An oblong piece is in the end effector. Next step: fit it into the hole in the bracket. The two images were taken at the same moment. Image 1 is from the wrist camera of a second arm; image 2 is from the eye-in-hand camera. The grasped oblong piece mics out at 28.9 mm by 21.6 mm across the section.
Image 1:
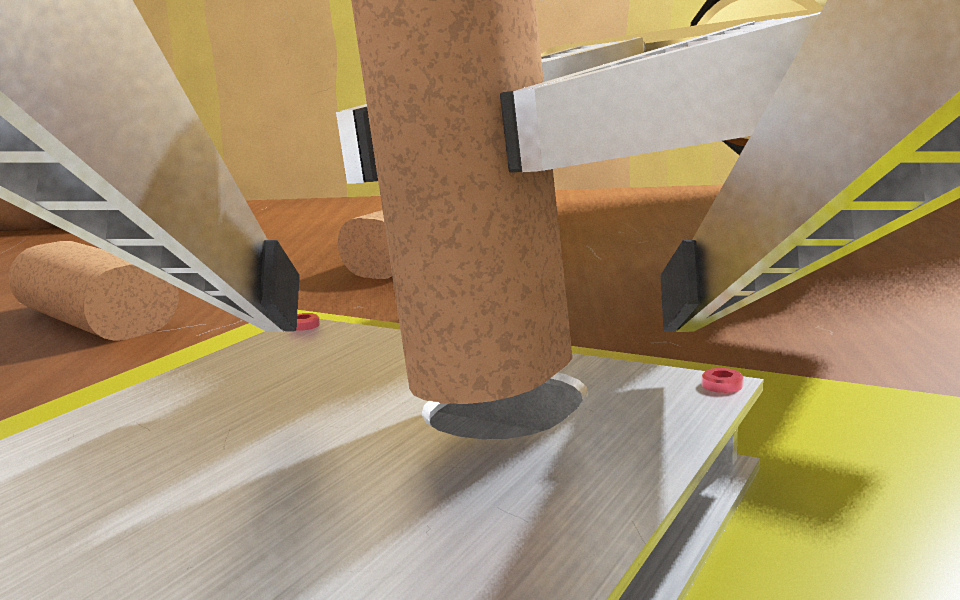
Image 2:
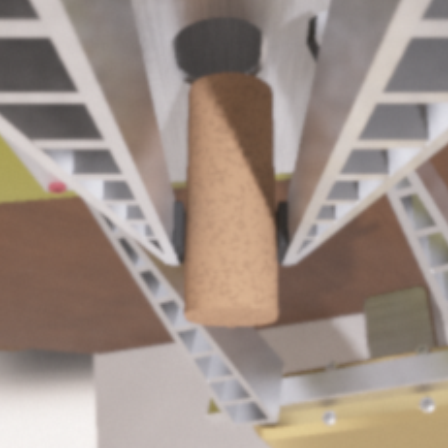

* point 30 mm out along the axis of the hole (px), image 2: [229, 166]

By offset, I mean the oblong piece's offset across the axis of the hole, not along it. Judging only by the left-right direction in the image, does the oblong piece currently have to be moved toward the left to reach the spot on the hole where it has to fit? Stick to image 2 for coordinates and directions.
Yes

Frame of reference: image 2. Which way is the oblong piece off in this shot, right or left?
It's off to the right.
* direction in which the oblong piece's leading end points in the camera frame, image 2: [0.00, -0.96, 0.27]
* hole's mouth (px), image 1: [506, 400]
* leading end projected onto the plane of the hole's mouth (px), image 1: [494, 421]
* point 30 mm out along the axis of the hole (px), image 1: [499, 221]
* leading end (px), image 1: [492, 369]
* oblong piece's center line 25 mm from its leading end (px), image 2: [230, 192]
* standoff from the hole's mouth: 8 mm
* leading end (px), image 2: [230, 102]

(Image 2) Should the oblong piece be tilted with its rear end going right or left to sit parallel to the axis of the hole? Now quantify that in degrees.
5° right

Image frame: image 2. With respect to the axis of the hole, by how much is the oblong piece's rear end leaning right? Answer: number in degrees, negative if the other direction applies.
-5
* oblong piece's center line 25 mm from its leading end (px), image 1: [472, 209]
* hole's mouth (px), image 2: [218, 56]

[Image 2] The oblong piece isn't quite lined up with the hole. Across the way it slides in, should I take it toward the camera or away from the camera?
toward

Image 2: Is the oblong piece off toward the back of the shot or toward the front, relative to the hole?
Toward the back
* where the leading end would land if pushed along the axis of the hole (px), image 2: [227, 73]
